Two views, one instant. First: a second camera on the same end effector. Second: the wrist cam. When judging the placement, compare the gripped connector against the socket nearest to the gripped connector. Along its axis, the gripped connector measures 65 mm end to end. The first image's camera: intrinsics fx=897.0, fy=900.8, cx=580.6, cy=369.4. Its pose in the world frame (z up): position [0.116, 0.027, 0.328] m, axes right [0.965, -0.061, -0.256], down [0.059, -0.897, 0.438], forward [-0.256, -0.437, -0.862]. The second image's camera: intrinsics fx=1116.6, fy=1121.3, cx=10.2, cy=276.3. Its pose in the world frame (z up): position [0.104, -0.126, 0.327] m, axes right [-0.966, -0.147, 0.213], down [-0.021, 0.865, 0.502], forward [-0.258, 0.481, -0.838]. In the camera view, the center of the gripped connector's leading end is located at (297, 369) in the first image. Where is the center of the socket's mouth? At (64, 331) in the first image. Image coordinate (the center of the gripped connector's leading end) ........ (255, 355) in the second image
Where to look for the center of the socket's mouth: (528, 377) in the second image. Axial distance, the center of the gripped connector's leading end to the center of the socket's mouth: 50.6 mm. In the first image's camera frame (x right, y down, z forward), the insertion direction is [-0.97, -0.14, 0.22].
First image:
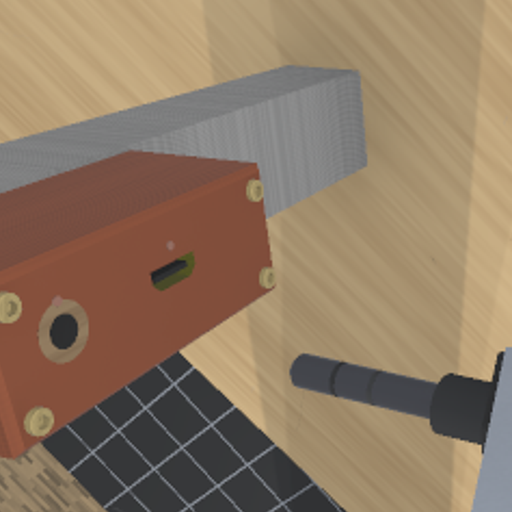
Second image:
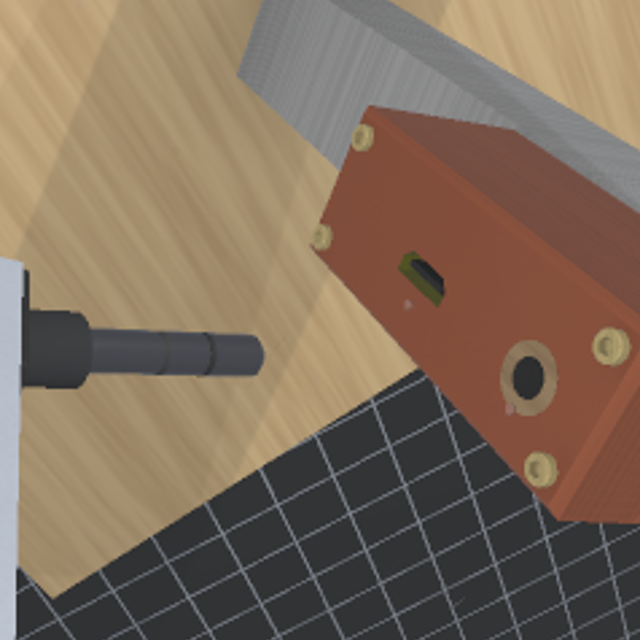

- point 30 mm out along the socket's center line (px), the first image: (199, 352)
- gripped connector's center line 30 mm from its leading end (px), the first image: (444, 403)
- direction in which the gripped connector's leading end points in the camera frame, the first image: [-0.93, -0.20, 0.30]
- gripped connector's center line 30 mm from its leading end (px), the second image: (75, 350)
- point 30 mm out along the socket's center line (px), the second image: (371, 363)
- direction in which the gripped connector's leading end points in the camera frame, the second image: [0.92, 0.05, 0.39]
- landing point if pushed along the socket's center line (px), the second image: (530, 380)
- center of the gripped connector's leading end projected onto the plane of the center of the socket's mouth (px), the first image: (61, 332)
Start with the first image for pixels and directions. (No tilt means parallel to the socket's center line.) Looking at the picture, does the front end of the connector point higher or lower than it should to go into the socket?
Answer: higher
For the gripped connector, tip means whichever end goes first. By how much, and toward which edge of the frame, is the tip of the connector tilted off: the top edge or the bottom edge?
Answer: 4° toward the top edge
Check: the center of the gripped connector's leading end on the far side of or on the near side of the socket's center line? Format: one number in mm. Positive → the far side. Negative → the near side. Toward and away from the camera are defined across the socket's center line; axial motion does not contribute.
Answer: -0.5
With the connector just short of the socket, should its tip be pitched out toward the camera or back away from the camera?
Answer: Out toward the camera
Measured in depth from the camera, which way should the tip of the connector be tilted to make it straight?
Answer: Toward the camera
